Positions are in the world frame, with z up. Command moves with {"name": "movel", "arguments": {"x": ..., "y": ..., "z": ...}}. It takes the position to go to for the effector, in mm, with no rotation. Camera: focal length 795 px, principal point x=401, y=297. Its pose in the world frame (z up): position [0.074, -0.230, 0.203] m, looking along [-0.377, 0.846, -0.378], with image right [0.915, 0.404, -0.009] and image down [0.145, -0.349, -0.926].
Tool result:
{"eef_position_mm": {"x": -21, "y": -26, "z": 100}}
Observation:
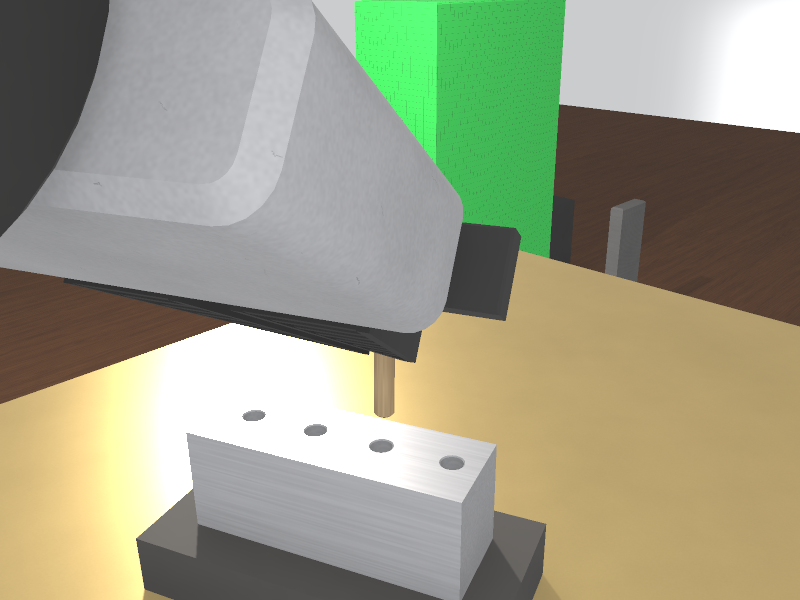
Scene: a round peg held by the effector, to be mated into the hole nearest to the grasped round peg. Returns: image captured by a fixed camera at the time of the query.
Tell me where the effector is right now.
{"x": -21, "y": -26, "z": 100}
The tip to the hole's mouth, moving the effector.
{"name": "movel", "arguments": {"x": -23, "y": -24, "z": 87}}
